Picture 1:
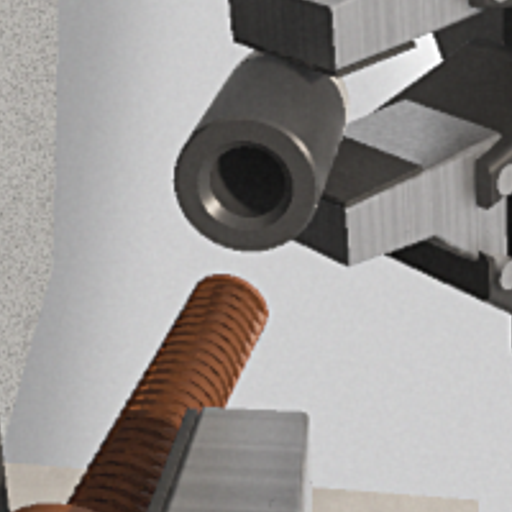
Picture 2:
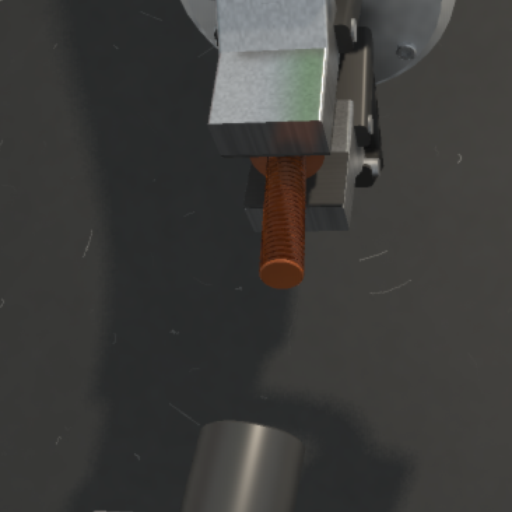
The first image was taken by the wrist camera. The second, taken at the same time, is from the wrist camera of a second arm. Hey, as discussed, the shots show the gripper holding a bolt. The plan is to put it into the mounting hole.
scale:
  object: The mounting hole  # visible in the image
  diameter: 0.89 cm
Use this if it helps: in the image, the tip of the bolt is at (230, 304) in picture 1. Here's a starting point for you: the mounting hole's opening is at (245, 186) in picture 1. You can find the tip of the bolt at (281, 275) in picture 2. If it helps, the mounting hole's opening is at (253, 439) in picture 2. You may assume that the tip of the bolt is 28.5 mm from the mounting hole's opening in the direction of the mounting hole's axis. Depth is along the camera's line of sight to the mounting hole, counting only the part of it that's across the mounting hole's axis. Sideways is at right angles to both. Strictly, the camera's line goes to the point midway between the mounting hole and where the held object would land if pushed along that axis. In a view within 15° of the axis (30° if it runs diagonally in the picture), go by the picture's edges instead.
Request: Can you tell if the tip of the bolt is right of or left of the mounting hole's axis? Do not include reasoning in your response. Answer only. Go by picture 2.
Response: Left
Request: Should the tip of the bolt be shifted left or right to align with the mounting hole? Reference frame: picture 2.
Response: Right
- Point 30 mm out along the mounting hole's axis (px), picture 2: (287, 281)
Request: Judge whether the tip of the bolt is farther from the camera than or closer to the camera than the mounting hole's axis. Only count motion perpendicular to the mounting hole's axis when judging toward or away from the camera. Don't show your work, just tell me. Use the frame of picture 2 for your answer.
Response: Closer
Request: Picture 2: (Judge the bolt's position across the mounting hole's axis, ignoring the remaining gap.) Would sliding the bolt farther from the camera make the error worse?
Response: No
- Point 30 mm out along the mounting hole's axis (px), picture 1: (182, 312)
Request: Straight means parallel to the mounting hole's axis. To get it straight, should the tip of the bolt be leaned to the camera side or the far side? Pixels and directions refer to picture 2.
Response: Lean it 12° to the far side.
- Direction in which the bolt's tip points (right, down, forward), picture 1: [0.22, -0.43, 0.87]
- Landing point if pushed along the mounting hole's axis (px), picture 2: (247, 429)
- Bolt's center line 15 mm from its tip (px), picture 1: (171, 414)
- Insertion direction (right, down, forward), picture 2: [-0.12, 0.87, -0.49]
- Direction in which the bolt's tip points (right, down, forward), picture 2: [0.06, 0.78, -0.63]
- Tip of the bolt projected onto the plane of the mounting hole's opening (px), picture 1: (282, 186)
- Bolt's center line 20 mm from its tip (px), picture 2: (285, 196)
